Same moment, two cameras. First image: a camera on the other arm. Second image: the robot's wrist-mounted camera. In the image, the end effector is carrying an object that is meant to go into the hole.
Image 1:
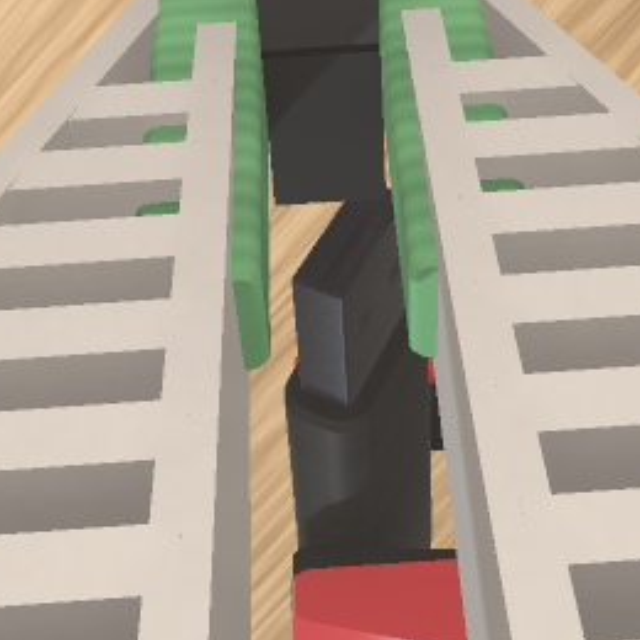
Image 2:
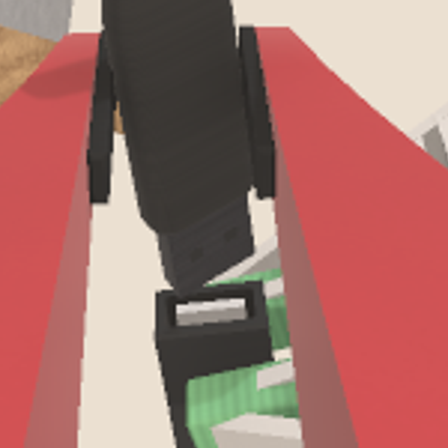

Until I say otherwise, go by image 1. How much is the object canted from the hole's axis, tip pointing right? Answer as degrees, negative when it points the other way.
0

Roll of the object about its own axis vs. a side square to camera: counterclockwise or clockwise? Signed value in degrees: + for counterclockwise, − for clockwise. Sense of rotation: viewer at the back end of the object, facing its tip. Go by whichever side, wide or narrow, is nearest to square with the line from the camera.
+29

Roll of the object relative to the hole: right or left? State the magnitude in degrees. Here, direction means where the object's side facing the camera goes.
Left, 30°

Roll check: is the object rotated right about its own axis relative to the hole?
No

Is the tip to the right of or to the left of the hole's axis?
Right

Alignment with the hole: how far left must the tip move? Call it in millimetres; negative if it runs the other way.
+1.5

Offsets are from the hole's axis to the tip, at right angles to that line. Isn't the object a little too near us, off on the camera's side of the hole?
Yes

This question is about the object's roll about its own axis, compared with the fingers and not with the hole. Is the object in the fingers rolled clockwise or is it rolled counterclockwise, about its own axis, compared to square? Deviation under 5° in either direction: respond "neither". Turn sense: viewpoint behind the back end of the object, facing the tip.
Counterclockwise

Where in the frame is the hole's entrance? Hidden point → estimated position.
[326, 133]

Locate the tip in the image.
[351, 233]

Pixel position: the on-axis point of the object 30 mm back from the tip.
[365, 488]

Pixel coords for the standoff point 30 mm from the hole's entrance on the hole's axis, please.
[343, 406]

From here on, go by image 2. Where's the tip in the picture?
[210, 265]

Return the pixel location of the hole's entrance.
[209, 307]

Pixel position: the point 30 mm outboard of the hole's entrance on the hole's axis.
[180, 134]

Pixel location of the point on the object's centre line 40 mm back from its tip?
[168, 15]

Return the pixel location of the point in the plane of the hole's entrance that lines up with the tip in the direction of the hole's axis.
[218, 315]

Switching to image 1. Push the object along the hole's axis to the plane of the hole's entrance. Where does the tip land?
[346, 142]
